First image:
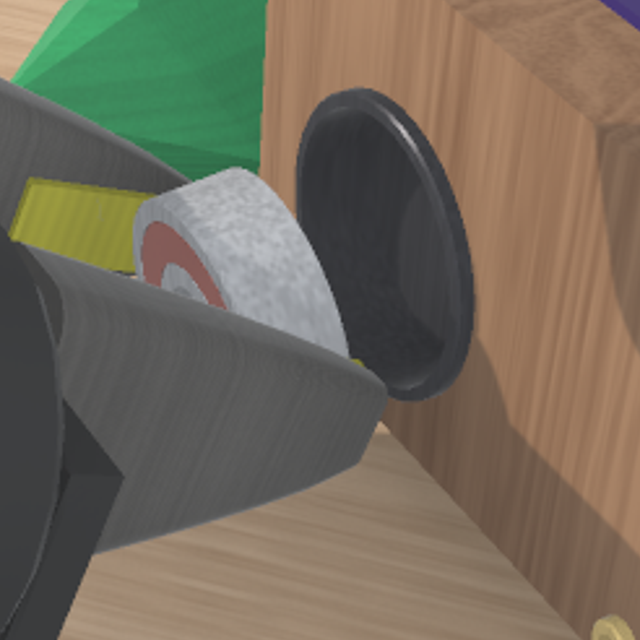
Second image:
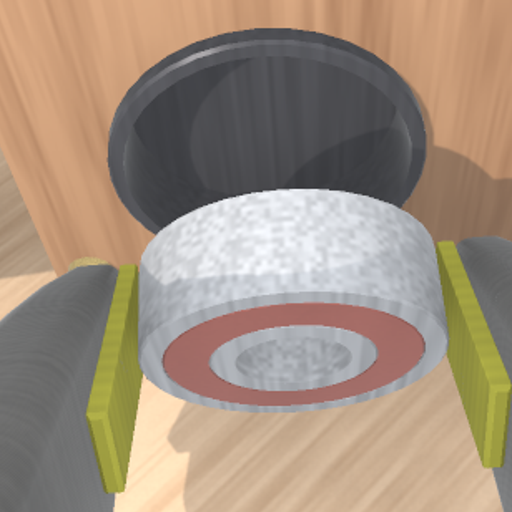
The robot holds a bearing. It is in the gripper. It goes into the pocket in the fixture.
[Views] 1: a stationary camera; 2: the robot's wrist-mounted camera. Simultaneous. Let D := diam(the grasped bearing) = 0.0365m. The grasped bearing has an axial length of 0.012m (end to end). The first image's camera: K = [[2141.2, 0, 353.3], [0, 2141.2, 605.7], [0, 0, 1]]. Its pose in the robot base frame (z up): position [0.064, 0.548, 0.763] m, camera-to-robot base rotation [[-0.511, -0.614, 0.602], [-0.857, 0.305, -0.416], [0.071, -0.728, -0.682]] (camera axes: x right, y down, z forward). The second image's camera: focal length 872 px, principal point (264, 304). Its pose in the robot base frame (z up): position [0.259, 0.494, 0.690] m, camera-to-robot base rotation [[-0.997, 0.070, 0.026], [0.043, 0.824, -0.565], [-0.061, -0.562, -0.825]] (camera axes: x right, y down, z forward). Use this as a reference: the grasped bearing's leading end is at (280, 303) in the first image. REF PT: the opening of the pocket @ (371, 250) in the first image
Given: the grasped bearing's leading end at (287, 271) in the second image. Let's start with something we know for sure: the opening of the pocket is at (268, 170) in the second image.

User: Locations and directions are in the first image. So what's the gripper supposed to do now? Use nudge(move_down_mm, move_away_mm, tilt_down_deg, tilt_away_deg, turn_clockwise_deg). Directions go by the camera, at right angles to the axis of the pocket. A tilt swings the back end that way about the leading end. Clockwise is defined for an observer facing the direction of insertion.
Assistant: nudge(-3.4, -0.8, -6, -5, 0)
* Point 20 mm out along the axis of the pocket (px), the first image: (237, 287)
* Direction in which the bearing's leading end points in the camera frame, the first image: [0.86, -0.40, 0.32]
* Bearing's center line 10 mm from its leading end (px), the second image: (292, 345)
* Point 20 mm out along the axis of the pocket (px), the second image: (275, 295)
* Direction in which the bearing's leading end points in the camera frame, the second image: [-0.05, -0.89, 0.45]
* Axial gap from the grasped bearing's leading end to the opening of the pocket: 14 mm
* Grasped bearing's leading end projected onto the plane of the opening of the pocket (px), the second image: (281, 185)
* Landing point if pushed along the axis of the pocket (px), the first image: (375, 276)
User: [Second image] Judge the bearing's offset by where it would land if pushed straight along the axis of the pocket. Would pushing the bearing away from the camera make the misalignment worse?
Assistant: Yes
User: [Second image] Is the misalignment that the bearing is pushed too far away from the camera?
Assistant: Yes
